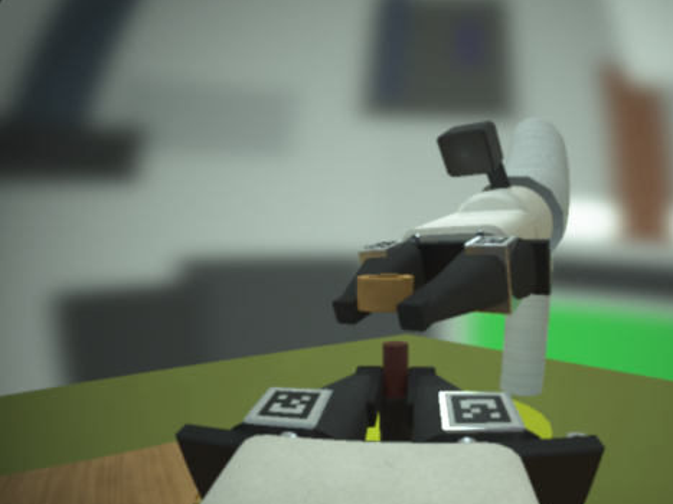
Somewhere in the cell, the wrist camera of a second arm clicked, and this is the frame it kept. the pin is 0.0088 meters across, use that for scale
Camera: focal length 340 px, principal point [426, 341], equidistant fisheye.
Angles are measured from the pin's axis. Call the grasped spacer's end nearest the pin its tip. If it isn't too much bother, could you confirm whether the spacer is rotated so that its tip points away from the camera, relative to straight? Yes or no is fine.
Yes
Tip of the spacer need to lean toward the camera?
Yes
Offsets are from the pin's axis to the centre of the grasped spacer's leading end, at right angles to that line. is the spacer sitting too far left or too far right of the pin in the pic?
too far left
